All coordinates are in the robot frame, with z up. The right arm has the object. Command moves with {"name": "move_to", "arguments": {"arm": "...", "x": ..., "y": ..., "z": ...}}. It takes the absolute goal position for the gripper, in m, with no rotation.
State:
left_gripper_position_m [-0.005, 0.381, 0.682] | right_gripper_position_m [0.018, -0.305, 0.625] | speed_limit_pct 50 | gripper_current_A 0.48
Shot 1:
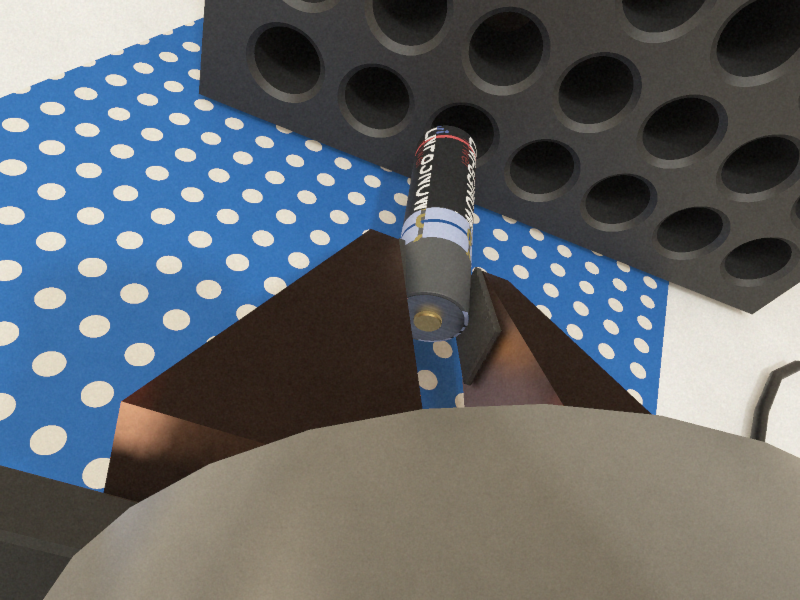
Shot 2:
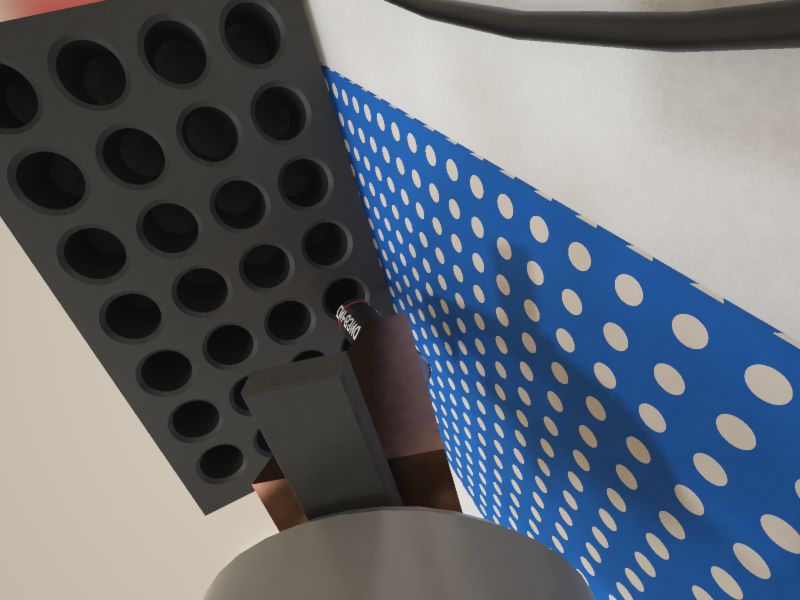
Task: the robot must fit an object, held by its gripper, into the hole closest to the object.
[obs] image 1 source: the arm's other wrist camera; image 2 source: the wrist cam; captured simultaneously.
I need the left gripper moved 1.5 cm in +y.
{"name": "move_to", "arguments": {"arm": "left", "x": -0.005, "y": 0.396, "z": 0.682}}
